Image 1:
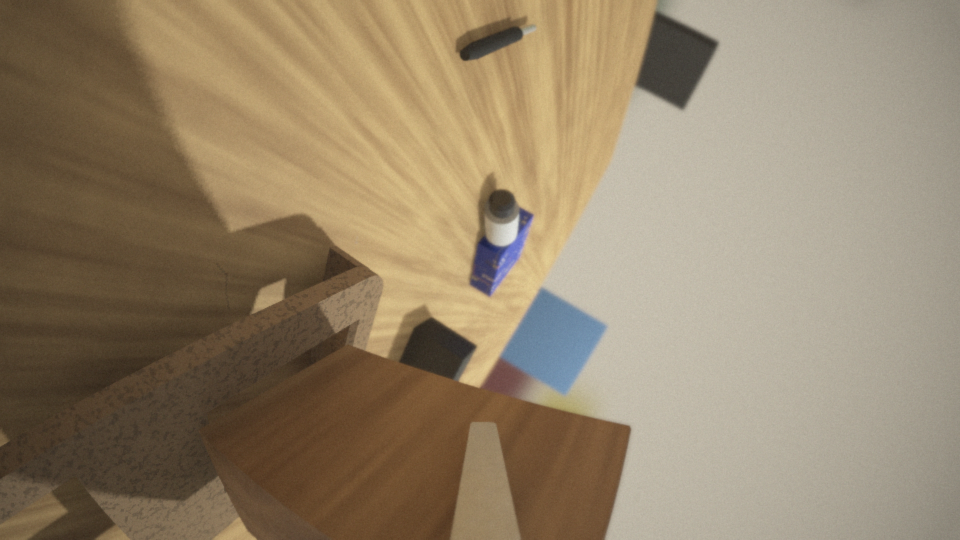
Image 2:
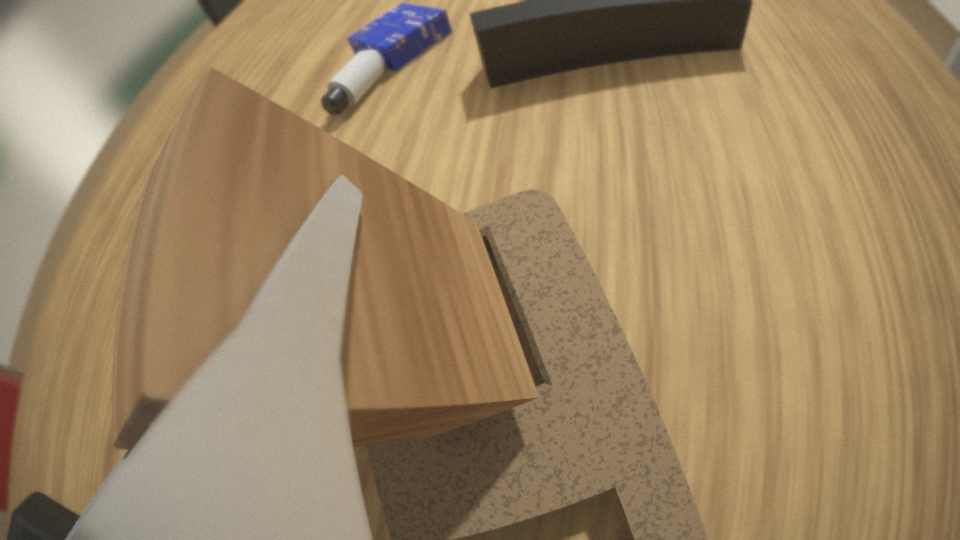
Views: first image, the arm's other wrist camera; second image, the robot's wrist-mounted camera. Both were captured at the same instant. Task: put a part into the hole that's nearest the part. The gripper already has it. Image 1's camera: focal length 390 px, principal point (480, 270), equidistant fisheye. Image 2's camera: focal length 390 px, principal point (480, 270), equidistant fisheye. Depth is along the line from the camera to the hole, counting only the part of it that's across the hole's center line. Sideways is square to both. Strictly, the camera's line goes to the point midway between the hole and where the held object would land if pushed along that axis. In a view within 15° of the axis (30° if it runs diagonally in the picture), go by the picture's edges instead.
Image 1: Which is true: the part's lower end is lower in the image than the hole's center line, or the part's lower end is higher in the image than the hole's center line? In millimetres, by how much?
Lower, 5.6 mm

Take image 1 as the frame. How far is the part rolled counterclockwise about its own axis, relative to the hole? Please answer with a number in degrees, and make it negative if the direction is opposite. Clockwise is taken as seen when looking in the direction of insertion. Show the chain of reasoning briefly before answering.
Across its leading end, its midline runs from (224, 485) to (352, 395)
Matched to the hole, that would run from (225, 486) to (352, 393)
So it's rolled about 2° clockwise
Answer: -2

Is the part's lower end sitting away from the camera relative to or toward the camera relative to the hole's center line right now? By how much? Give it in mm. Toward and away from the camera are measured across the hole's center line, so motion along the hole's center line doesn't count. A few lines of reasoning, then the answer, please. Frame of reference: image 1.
Image 1: leading end at (294, 436), hole at (288, 408)
Image 2: leading end at (451, 331), hole at (453, 323)
Let g be the gap along the axis, d the offset away from image 1's camera, and s the offset downward in image 1
s ≈ 5.6 mm
In image 1 it looks 7.0 mm out along the axis: 0.91 g + 0.41 d - 0.01 s = 7.0
In image 2 it looks -2.1 mm across the axis (right is positive): 0.99 d + 0.12 s = -2.1
Solving: g = 9.0 mm, d = -2.8 mm
Answer: Toward, 2.8 mm

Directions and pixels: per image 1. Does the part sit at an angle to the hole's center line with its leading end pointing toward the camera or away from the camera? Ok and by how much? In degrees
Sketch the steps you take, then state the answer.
If it were straight, the part would be seen about 69° from end-on
It's seen about 48° from end-on
Its rear end leans 69 - 48 = 21° toward the camera, so its leading end points away from the camera
Answer: Away, 21 deg
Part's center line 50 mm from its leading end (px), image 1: (433, 511)
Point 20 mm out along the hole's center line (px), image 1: (333, 448)
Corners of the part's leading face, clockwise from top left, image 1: (199, 429), (345, 346), (359, 437), (247, 527)
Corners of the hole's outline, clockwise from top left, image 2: (381, 273), (485, 232), (544, 382), (417, 425)
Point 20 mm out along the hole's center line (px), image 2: (435, 300)
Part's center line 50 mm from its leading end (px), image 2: (313, 302)
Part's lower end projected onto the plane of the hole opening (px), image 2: (458, 339)
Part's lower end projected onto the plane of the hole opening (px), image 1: (274, 418)
